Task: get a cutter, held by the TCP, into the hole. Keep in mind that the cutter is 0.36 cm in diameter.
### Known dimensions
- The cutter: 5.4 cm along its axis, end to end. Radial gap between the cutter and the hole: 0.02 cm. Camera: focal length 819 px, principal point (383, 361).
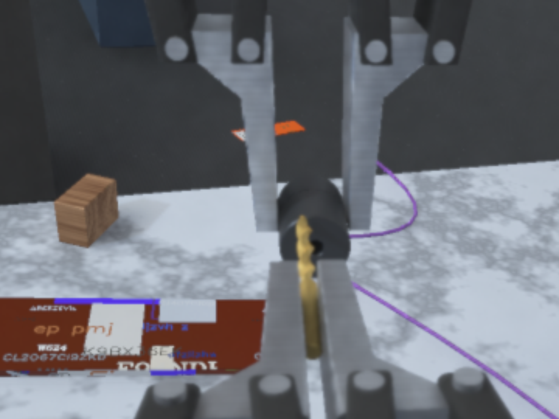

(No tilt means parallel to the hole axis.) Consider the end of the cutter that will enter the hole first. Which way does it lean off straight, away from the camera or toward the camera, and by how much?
Away from the camera, 2°
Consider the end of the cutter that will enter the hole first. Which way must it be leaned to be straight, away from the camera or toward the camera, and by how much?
Toward the camera, 2°
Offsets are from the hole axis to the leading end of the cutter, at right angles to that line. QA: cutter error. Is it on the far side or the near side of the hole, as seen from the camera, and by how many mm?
Near side, 7.8 mm
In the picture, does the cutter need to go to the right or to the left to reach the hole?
It needs to go to the right.
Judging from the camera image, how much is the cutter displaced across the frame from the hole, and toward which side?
2.1 mm toward the left
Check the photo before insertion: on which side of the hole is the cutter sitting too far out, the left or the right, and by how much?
The left, 2.1 mm
